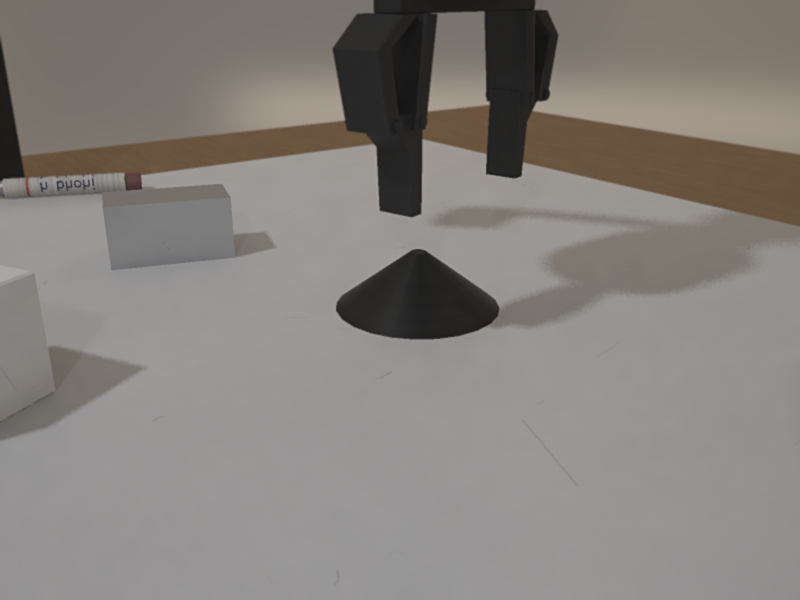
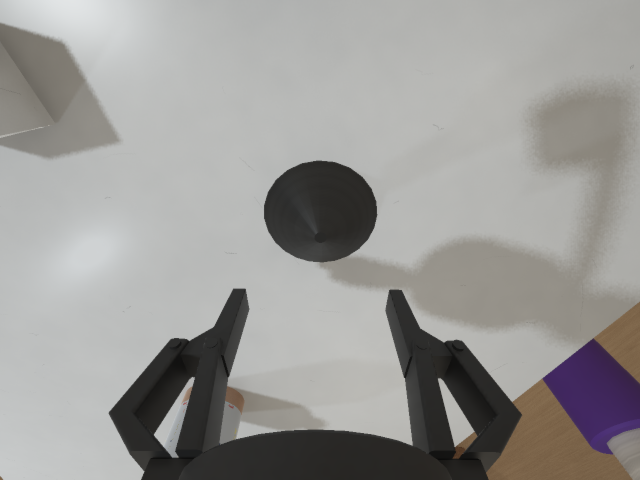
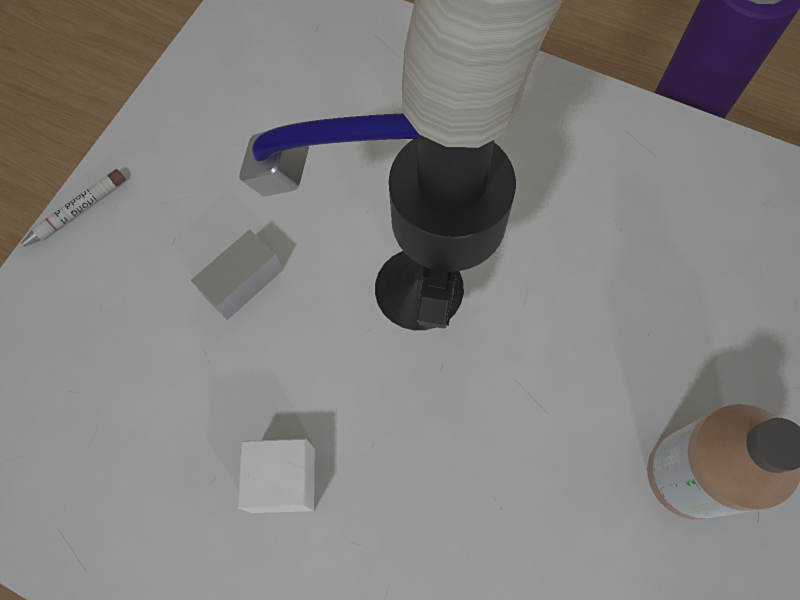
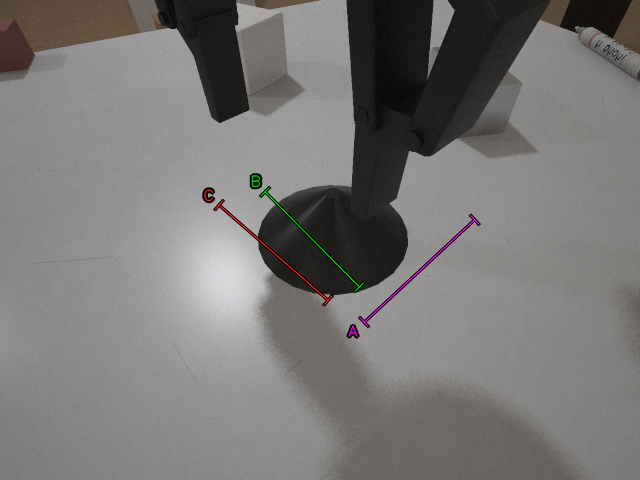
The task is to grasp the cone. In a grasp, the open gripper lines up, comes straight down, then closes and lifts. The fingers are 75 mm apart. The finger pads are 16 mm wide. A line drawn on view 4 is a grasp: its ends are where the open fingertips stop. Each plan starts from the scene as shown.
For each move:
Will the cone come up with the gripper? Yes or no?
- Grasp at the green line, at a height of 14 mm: No
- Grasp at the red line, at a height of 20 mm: No
